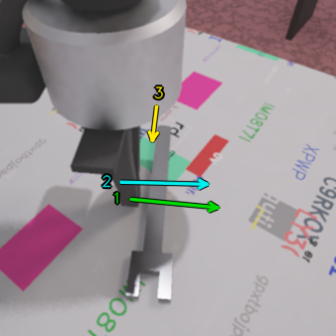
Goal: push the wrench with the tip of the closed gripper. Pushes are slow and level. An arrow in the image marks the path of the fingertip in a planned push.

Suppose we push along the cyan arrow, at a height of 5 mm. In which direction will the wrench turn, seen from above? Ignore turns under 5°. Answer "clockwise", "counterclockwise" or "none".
clockwise
